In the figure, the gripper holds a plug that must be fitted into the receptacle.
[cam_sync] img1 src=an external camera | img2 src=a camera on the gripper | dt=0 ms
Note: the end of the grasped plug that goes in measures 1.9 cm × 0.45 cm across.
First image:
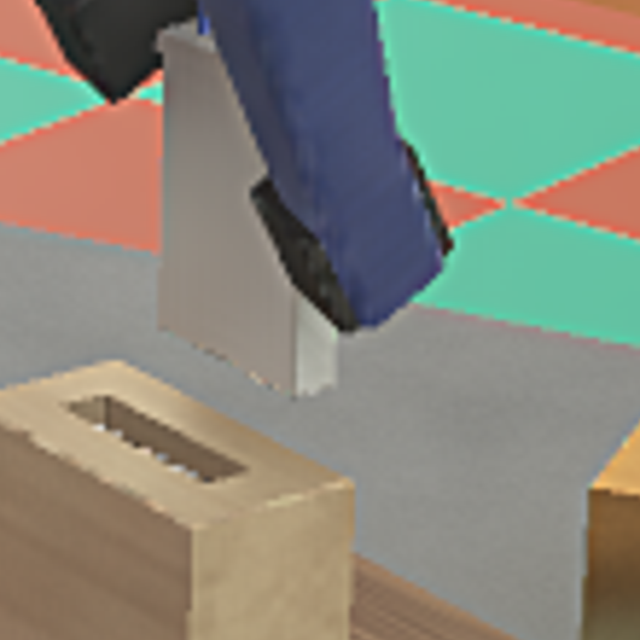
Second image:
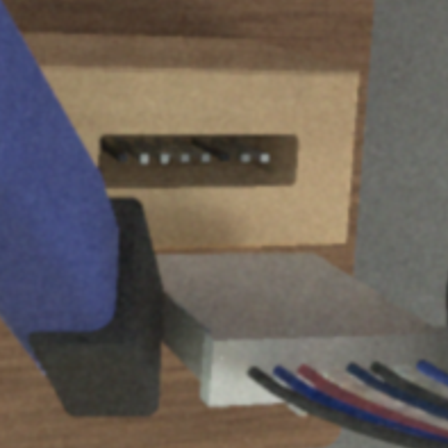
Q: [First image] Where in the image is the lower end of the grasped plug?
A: [243, 357]
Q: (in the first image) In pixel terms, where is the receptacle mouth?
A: [154, 437]
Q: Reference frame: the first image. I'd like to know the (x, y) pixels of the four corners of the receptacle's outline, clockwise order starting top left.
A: [58, 406], [106, 393], [253, 470], [204, 484]
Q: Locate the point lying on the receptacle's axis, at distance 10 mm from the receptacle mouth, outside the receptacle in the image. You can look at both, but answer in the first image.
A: [157, 326]
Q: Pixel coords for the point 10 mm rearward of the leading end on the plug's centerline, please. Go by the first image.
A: [247, 246]
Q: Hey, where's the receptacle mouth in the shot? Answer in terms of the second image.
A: [200, 161]
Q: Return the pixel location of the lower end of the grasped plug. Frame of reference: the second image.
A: [219, 277]
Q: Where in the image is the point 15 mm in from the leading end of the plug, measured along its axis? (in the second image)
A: [280, 323]
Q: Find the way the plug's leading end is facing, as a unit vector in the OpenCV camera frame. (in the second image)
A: [-0.39, -0.28, 0.88]
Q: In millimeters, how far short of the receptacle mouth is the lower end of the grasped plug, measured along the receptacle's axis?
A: 4.9 mm
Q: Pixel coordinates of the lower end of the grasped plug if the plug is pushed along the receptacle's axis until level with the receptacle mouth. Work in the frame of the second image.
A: [202, 263]
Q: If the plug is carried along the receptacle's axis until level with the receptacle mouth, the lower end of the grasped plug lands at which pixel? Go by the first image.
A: [241, 410]
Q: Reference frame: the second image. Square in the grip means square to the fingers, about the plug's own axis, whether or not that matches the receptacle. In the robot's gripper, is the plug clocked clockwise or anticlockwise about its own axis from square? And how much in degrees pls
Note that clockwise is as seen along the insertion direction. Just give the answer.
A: 6° clockwise
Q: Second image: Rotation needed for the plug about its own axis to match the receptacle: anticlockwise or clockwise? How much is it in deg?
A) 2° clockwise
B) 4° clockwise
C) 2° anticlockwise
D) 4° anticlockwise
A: C
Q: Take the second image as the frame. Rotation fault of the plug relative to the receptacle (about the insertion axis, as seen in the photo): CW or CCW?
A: CW
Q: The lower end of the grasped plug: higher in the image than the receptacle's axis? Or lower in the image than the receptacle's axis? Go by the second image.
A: Lower
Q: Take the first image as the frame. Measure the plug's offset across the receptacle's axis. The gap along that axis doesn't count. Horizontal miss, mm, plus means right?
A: 7.2 mm
